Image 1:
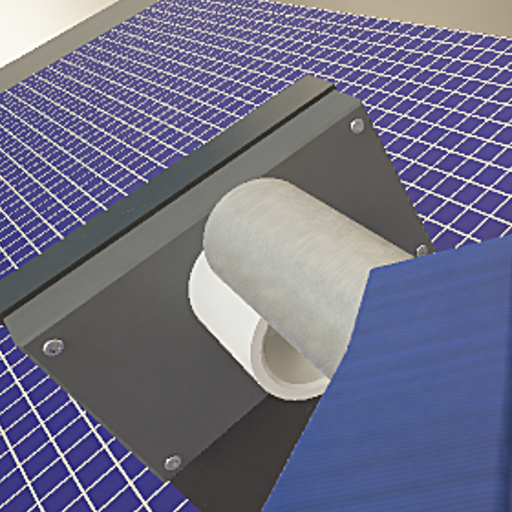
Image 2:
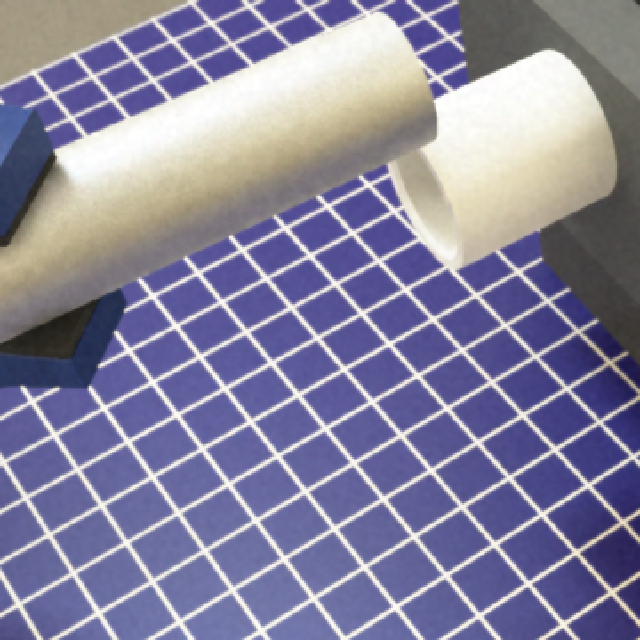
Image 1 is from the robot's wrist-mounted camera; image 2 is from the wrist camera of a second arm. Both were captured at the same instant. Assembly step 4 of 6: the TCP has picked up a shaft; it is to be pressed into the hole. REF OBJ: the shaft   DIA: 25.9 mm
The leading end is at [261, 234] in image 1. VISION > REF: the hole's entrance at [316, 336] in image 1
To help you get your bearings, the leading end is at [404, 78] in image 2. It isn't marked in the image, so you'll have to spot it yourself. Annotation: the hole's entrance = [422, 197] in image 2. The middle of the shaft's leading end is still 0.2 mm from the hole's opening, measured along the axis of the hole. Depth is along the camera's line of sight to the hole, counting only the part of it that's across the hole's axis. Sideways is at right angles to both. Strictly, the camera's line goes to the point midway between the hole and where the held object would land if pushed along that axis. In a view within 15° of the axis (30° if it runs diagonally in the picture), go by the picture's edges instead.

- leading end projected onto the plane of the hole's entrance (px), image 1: [261, 233]
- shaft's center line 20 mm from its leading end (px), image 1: [303, 265]
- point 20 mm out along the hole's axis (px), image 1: [358, 372]
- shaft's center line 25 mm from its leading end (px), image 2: [289, 129]
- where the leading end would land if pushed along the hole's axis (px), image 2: [404, 78]
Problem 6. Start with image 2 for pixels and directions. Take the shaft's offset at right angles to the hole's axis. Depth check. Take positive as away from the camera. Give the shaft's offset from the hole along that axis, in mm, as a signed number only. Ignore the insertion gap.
-24
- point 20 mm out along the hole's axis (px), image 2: [340, 236]
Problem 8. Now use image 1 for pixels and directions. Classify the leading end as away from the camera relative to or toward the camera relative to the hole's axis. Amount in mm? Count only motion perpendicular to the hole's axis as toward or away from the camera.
toward, 31 mm
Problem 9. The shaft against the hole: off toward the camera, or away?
toward the camera
